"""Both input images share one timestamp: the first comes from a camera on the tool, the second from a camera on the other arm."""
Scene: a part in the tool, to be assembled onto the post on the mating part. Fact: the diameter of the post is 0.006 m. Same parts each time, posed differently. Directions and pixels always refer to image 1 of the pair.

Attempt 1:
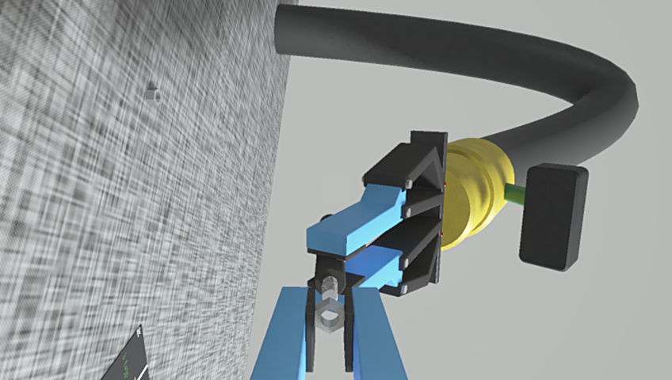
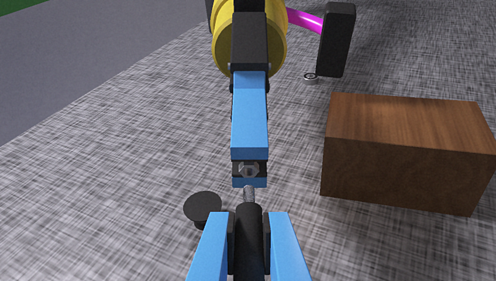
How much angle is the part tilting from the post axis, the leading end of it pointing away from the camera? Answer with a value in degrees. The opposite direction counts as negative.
0
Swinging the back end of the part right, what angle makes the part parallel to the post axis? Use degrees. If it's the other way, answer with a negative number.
0
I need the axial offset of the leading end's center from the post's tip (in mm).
11 mm

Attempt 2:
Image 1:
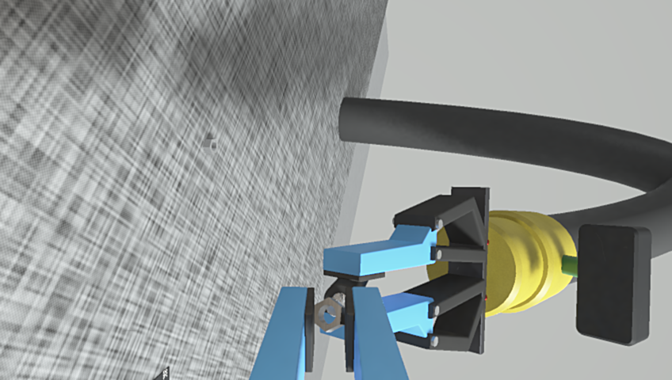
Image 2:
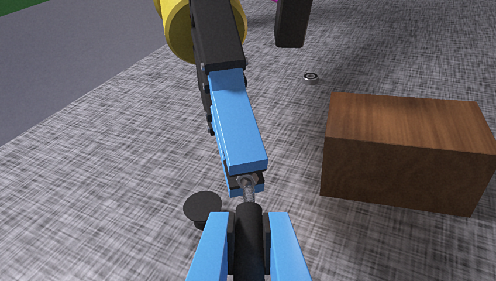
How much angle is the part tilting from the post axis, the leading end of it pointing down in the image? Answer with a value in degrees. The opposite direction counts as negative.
+17
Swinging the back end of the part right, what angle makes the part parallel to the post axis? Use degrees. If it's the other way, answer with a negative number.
+11
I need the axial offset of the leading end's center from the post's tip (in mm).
4 mm

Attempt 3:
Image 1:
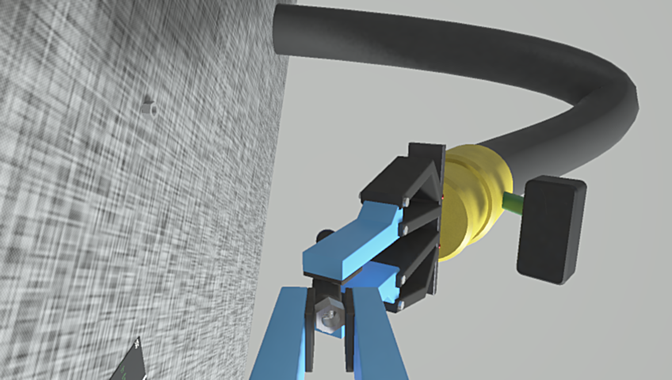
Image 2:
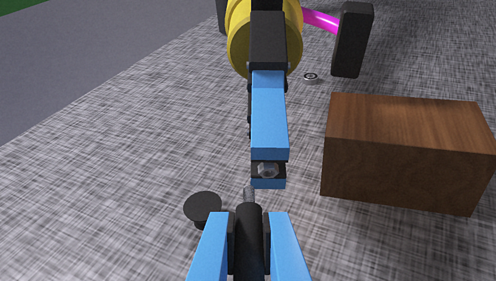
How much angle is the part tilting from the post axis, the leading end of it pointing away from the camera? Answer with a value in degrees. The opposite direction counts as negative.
-3
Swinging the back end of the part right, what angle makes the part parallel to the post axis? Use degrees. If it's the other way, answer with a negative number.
-11
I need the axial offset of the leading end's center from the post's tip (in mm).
9 mm
